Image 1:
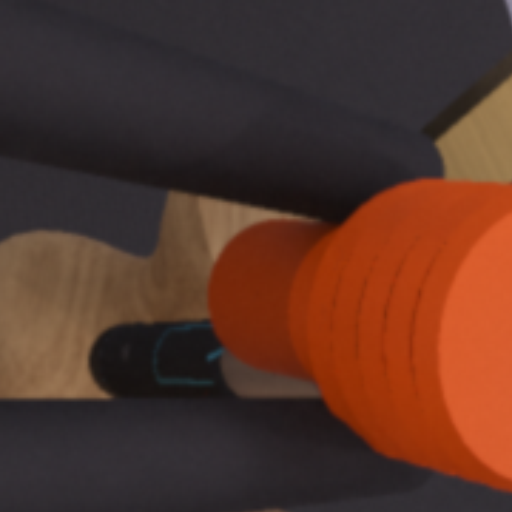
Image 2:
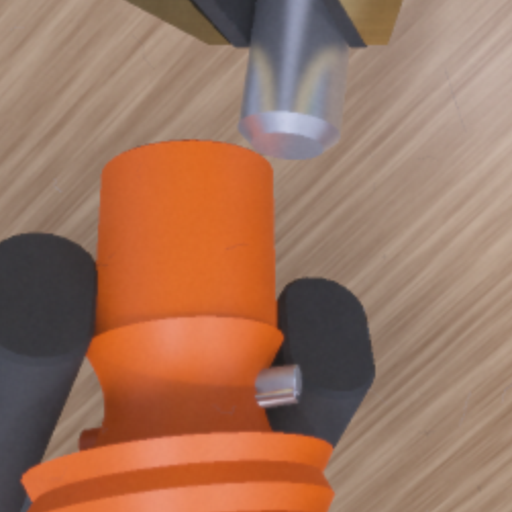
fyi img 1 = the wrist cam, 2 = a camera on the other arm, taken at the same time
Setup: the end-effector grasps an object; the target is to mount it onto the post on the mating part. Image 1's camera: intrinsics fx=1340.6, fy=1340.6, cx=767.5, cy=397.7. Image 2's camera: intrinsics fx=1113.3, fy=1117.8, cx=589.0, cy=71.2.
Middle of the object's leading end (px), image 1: [281, 295]
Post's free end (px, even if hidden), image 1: [355, 362]
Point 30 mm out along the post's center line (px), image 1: [469, 363]
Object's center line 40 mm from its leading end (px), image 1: [462, 326]
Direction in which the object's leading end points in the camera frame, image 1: [-0.74, -0.14, 0.66]
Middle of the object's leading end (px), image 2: [189, 173]
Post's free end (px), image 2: [287, 146]
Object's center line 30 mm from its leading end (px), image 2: [185, 418]
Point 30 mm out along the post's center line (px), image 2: [254, 399]
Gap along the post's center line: 1.6 mm
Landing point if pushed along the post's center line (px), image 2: [191, 161]
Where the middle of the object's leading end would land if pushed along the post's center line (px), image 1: [276, 296]
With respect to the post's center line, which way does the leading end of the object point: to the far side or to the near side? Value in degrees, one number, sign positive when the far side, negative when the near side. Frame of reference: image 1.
-4.9
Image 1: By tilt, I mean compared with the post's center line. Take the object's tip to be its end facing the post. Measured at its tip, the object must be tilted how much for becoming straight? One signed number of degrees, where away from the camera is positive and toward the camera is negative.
+4.9°
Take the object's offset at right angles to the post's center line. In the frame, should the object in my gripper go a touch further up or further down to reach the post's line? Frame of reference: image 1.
down
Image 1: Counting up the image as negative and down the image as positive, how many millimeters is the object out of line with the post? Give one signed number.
-9.3 mm
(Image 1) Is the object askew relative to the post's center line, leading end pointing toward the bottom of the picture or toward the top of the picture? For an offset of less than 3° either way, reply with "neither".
Up
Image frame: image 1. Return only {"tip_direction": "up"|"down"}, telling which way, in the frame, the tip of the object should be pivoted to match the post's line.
{"tip_direction": "down"}
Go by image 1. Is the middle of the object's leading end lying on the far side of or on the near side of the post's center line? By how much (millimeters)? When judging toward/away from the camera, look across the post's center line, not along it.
Near side, 10.6 mm
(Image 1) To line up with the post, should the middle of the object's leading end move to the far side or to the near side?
Far side
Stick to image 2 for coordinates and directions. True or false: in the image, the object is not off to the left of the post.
False
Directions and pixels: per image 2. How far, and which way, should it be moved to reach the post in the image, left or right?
11.0 mm right
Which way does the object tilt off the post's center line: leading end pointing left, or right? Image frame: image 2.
Left
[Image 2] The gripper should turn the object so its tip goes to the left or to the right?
So the tip goes to the right.
